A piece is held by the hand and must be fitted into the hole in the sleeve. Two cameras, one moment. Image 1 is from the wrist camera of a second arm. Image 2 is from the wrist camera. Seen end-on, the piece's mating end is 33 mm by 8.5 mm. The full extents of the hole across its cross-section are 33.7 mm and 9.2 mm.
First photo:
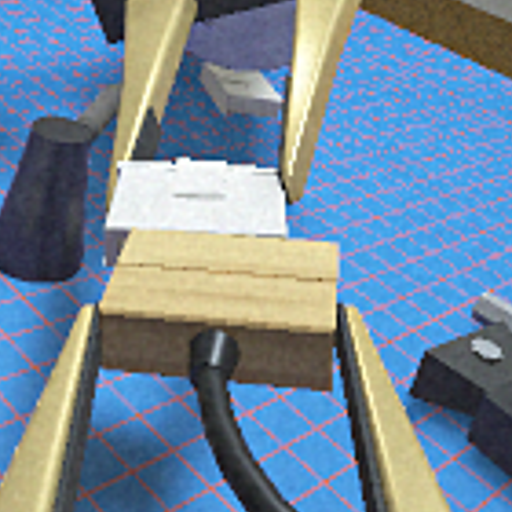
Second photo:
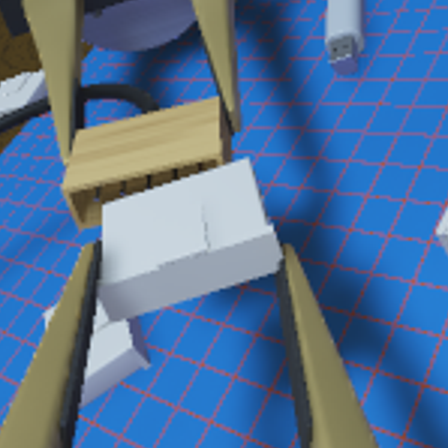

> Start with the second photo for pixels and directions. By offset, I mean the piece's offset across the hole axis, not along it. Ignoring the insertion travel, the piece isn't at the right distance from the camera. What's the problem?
It's too close to the camera.
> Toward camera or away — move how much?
2.3 mm away from the camera.
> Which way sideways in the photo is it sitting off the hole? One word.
right
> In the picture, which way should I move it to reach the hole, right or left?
left
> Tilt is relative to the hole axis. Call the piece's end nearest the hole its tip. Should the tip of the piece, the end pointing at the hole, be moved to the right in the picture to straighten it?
Yes
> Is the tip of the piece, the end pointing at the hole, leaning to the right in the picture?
No
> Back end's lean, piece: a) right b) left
a
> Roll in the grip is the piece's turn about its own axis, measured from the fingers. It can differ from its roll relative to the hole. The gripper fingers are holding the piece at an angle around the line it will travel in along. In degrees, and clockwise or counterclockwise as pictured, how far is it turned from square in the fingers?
19 degrees, counterclockwise
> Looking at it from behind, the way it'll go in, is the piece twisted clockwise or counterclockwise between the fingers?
counterclockwise
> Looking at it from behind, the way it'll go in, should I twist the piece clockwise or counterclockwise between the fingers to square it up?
clockwise
